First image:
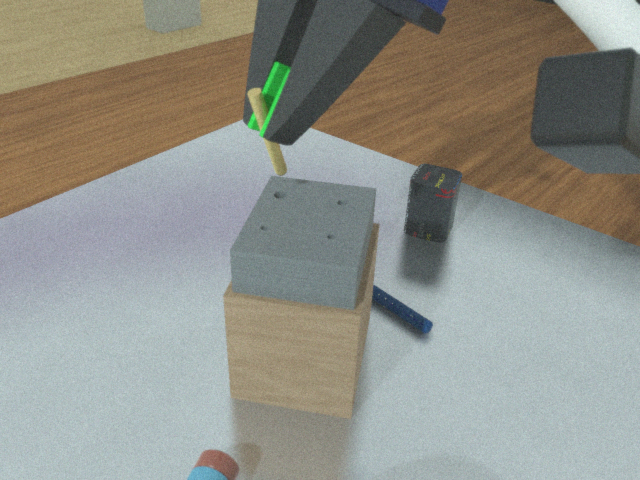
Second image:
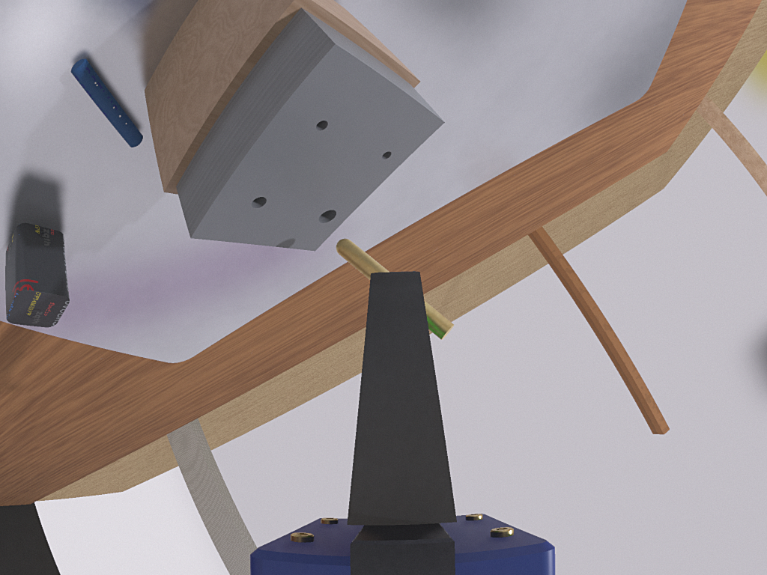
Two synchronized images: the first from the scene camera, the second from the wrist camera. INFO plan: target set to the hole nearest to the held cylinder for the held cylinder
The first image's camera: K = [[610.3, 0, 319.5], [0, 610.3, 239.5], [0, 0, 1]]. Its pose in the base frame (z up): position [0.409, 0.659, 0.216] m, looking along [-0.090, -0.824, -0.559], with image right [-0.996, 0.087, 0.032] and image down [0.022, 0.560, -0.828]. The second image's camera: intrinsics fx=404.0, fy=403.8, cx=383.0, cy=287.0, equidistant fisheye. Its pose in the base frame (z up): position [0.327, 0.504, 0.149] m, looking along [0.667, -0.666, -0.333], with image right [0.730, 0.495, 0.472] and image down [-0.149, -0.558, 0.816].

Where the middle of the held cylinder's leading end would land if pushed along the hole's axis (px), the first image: (282, 194)
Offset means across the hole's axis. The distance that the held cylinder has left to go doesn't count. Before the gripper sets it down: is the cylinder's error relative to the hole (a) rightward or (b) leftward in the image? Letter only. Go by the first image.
a
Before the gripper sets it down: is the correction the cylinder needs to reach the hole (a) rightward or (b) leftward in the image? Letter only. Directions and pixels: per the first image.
b
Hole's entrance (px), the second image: (327, 216)
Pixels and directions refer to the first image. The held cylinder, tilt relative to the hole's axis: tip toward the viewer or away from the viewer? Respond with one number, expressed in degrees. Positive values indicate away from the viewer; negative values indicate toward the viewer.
13
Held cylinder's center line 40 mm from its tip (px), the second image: (440, 326)
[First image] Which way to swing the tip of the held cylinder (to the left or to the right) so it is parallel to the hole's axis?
Left
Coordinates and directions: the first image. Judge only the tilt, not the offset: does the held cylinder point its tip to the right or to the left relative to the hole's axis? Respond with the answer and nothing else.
Right
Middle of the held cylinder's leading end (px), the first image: (282, 174)
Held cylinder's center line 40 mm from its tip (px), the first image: (256, 98)
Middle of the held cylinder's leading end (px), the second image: (338, 242)
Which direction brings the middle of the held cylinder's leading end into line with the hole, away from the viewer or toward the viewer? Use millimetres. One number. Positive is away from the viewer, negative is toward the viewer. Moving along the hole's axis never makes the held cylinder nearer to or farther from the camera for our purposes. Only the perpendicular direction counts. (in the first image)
-0.4
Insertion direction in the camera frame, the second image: [-0.47, -0.82, 0.33]
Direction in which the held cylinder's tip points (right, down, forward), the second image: [-0.74, -0.61, 0.28]
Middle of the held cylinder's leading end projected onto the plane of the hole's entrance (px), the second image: (325, 217)
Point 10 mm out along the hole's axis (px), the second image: (340, 240)
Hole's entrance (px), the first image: (280, 195)
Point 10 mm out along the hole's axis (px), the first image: (280, 175)
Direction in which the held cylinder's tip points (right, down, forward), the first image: [0.21, 0.66, 0.72]
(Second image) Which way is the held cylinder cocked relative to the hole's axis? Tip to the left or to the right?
Left
